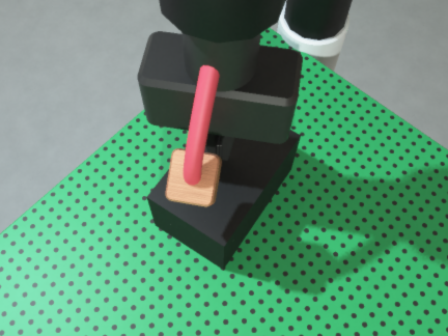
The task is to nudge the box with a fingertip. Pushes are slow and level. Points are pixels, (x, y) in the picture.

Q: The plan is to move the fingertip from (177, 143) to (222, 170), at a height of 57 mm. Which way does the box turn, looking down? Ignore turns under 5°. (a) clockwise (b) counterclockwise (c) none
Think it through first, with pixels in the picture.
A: In the picture, it goes mostly right.
The center of mass is at (225, 182). Projected to the push's height, it's at (225, 174).
The push's line passes through the center of mass.
Pushing right, through the center of mass, slides it with almost no turn.
Answer: c
